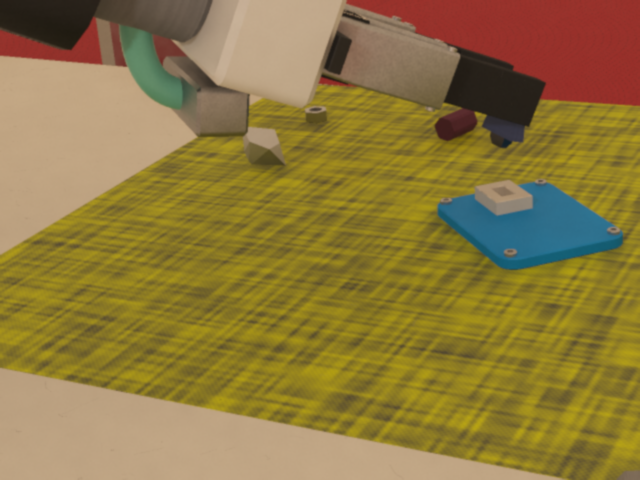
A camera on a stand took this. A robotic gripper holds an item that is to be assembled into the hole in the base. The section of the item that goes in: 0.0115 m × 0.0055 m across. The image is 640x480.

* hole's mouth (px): [503, 190]
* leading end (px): [498, 146]
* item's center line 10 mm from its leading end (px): [504, 126]
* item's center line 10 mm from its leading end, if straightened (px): [498, 126]
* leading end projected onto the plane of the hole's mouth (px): [500, 192]
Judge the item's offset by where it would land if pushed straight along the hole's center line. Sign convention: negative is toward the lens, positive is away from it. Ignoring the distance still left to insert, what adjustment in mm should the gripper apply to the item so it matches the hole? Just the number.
3
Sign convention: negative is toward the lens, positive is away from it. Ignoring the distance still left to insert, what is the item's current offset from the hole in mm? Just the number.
-3
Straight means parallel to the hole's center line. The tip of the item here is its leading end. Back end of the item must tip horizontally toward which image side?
Left
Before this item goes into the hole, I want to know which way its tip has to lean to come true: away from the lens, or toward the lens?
Away from the lens
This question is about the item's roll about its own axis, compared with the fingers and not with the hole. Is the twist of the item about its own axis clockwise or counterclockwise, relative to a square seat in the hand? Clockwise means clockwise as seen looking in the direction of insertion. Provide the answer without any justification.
counterclockwise
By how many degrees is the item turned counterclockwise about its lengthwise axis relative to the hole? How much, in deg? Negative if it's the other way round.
9.4
